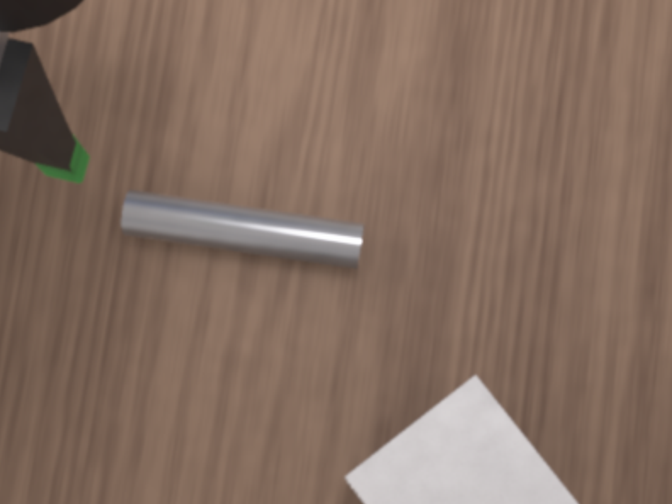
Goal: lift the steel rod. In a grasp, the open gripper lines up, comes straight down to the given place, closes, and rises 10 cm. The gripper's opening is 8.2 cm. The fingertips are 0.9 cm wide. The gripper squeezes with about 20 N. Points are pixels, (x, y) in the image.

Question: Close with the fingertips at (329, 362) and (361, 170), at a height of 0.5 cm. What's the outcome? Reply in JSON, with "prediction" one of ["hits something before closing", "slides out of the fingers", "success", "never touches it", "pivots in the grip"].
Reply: {"prediction": "success"}
